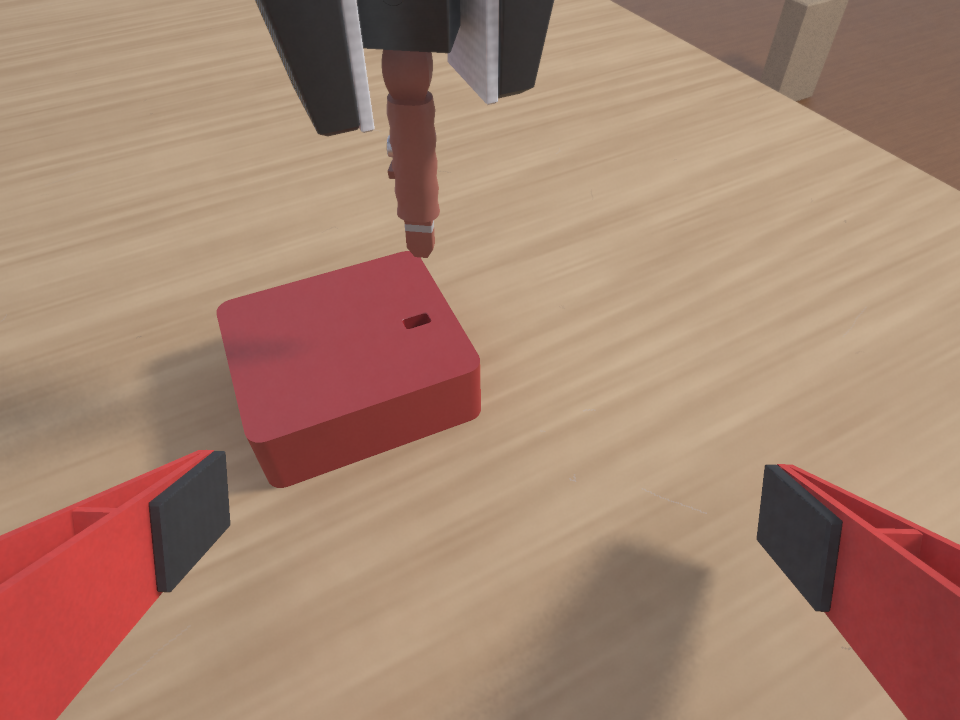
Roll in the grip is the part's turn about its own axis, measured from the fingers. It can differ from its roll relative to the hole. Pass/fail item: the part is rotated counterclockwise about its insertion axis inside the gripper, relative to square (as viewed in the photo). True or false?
False
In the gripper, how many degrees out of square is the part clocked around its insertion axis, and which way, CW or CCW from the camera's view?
30.4° CW
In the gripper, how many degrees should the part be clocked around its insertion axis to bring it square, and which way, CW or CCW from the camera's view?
30.4° CCW
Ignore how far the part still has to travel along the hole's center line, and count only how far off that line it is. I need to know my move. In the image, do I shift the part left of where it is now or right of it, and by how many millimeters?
Left of it, 2.7 mm
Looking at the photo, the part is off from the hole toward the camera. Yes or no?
Yes
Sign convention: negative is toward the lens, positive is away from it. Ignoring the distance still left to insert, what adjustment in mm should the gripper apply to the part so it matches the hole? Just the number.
4.7
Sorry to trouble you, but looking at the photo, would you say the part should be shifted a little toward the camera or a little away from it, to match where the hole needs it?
away
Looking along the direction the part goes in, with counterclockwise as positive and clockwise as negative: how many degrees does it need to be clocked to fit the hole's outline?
30.4°
